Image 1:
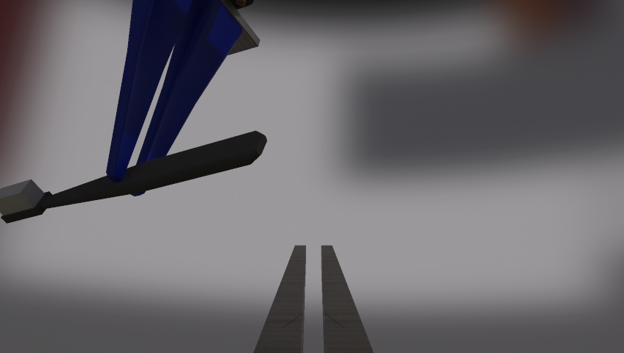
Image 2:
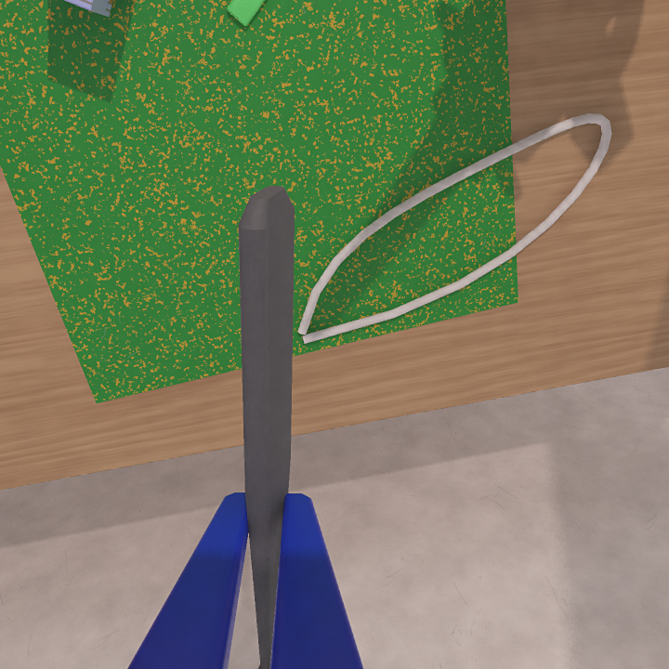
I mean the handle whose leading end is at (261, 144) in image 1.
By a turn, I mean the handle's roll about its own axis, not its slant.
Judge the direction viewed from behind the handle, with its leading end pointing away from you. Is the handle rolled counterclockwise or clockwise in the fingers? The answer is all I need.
counterclockwise
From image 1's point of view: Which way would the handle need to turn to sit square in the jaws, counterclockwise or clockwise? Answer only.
counterclockwise
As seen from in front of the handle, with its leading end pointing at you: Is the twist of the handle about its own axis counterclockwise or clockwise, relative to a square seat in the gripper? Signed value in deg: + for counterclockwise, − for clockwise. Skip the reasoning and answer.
-16
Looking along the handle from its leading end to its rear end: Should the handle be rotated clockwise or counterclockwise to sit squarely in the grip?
counterclockwise
